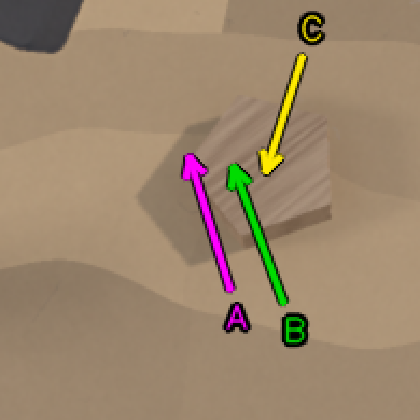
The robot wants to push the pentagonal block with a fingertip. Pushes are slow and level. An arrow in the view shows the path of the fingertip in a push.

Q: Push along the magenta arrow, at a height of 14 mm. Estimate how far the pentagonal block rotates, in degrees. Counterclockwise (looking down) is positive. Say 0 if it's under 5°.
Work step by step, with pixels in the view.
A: The push goes from (230, 288) to (189, 157).
In the view, it goes mostly up.
The center of mass is at (265, 170).
The push's line passes left of the center of mass.
Pushing up, left of the center of mass, turns it clockwise.
Answer: -15
